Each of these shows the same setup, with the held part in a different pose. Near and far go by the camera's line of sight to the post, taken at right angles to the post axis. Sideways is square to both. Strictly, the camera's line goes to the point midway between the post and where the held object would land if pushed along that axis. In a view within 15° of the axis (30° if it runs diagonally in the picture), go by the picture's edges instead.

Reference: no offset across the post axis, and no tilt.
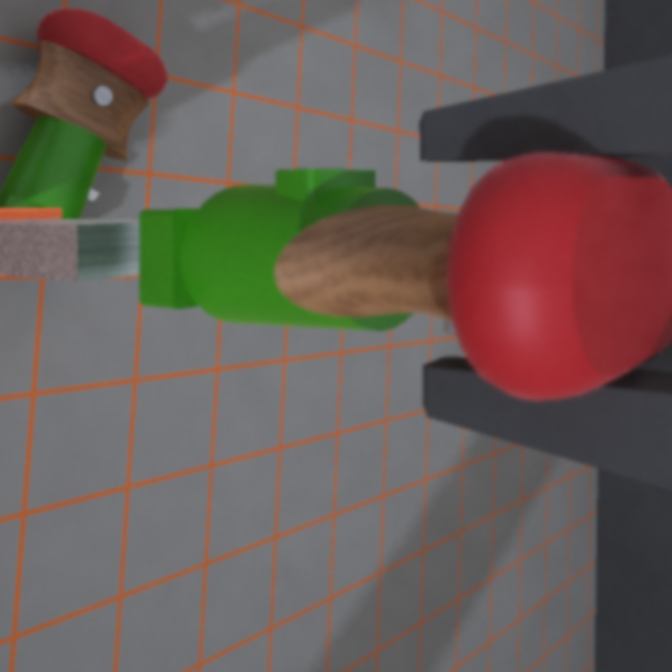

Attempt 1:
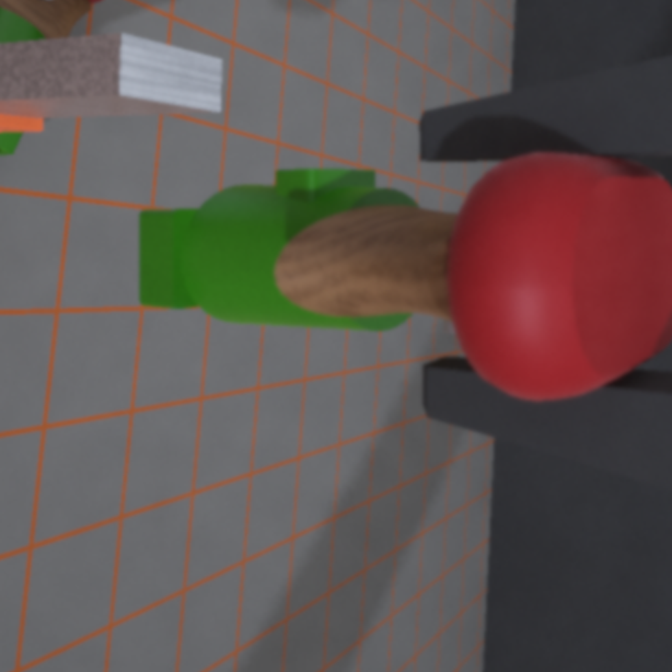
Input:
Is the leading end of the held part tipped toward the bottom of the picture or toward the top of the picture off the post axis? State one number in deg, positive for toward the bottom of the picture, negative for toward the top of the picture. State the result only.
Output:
+2
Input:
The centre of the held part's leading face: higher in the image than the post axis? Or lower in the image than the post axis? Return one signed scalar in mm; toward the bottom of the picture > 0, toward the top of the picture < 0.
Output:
+29.5
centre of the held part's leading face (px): (212, 251)
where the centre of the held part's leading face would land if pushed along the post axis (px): (187, 250)

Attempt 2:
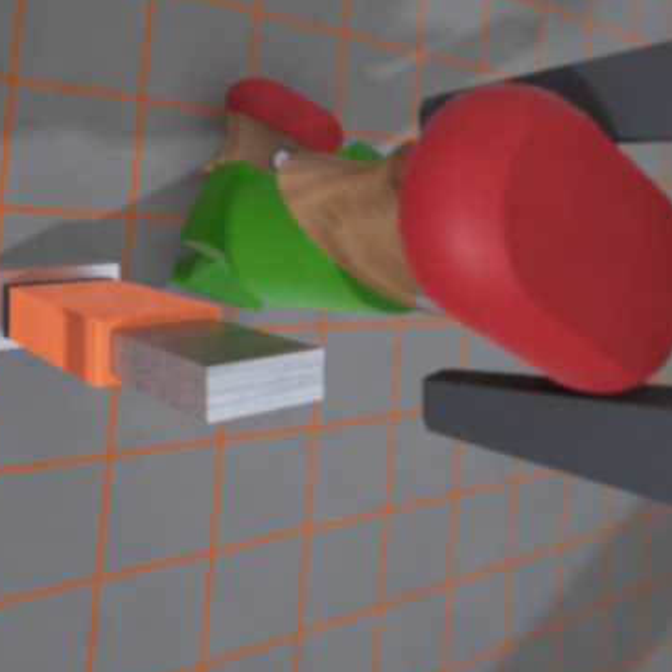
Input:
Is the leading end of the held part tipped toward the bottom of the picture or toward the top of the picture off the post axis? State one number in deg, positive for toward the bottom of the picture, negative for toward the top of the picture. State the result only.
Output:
+2
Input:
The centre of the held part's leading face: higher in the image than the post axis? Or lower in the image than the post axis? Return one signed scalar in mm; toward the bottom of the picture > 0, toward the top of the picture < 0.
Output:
-24.7
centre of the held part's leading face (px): (263, 237)
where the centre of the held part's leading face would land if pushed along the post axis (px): (260, 237)

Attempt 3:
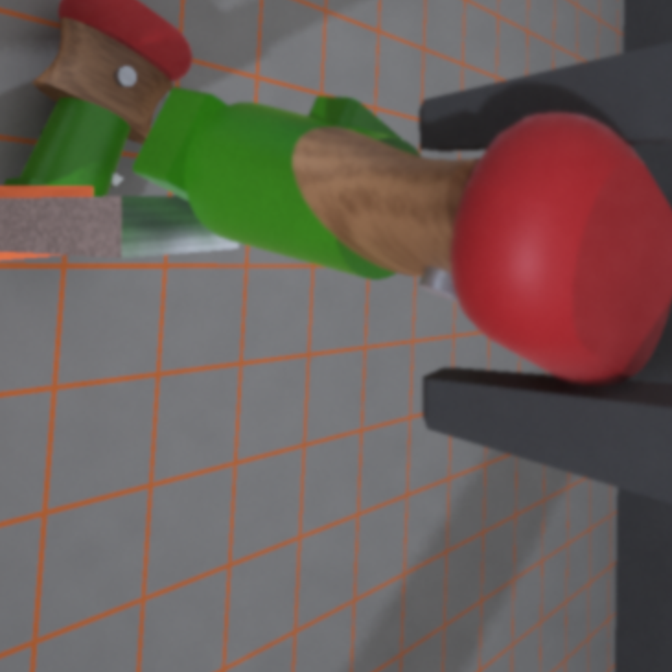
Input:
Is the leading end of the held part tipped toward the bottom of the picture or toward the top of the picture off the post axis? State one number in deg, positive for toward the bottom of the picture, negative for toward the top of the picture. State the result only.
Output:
-12
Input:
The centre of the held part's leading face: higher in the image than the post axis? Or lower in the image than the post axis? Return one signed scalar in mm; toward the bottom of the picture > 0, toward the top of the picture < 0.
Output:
-10.0
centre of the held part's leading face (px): (214, 164)
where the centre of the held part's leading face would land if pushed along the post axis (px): (198, 164)

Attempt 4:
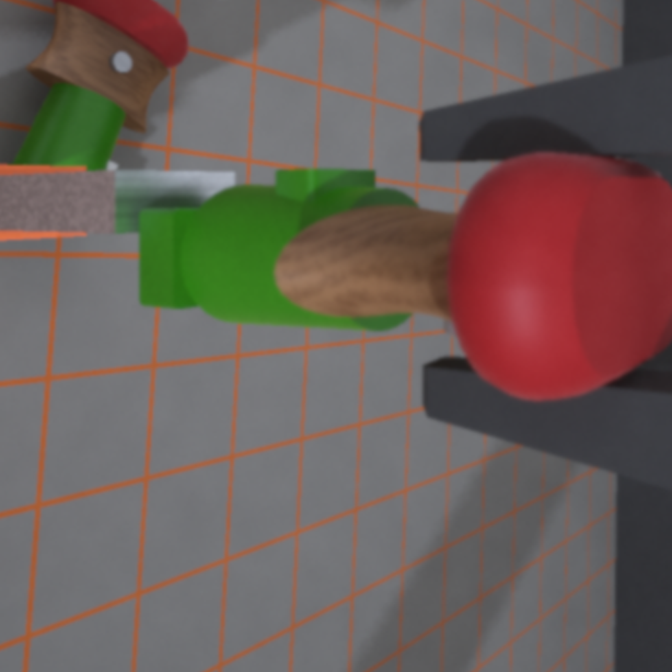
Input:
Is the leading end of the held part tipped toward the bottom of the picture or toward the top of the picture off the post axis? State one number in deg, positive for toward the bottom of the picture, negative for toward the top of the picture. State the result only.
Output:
0
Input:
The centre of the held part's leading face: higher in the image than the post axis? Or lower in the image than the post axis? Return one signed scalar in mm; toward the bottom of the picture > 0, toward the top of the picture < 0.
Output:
+8.3
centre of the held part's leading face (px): (212, 251)
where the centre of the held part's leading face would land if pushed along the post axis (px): (210, 251)

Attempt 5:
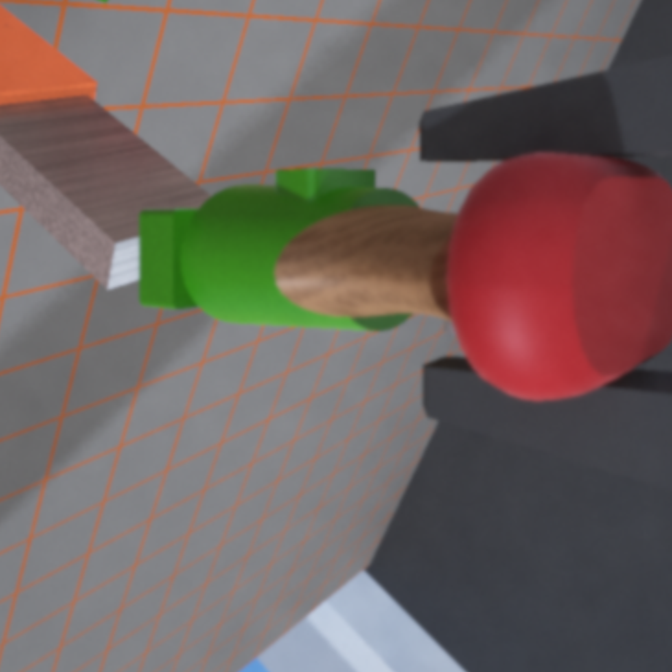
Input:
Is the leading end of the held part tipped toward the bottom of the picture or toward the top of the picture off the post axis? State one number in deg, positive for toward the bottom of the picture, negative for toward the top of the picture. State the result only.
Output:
+24
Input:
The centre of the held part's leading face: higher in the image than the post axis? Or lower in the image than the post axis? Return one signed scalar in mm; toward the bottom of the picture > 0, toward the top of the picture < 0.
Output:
-4.0
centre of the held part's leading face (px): (212, 251)
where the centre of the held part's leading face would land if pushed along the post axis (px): (178, 222)

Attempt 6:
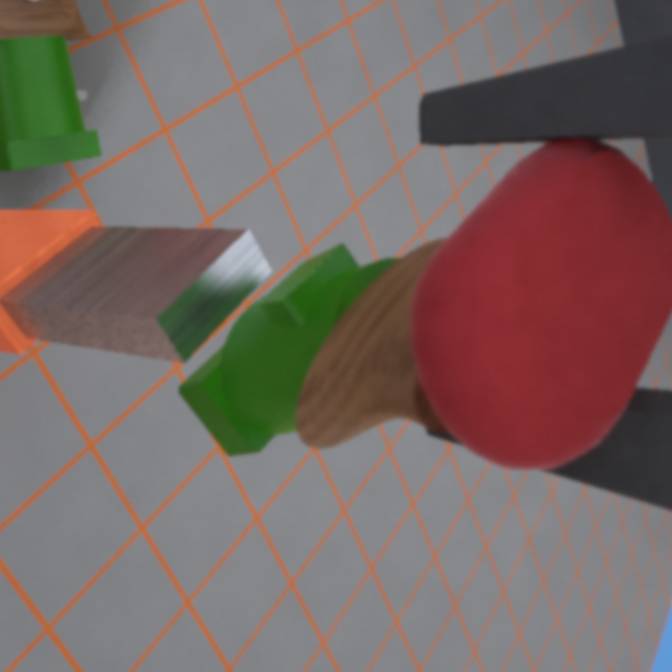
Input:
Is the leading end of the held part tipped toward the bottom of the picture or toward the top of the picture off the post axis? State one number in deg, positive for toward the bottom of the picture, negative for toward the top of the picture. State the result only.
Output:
+13
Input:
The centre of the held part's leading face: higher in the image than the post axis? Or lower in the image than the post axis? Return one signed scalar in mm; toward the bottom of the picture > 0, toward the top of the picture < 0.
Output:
+11.4
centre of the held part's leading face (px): (261, 366)
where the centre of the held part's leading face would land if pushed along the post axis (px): (249, 365)

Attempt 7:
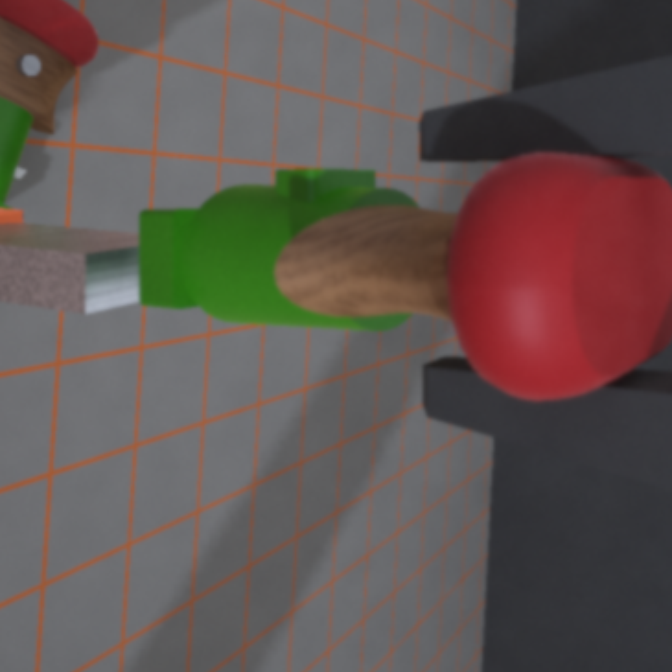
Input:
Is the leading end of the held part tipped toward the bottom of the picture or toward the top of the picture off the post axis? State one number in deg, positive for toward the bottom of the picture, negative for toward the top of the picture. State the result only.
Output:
+2
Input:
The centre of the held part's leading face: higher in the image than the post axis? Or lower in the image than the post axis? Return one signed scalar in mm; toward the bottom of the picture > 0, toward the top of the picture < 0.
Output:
-4.8
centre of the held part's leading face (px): (212, 251)
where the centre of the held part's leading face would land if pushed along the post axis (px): (156, 246)
